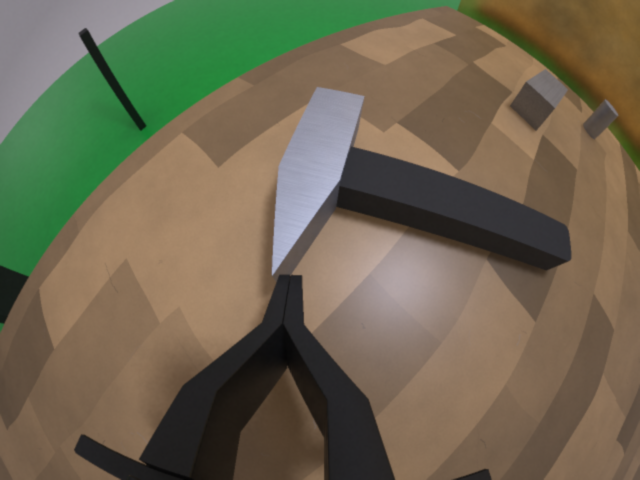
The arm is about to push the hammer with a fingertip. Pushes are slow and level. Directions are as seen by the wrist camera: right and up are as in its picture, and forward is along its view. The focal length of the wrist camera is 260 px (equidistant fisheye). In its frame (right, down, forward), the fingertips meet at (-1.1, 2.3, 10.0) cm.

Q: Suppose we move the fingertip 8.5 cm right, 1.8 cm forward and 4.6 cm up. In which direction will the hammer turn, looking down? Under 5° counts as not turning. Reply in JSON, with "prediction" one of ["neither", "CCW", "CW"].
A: {"prediction": "CCW"}

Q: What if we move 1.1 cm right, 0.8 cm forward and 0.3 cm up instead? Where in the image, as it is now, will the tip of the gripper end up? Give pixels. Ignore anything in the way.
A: (320, 289)
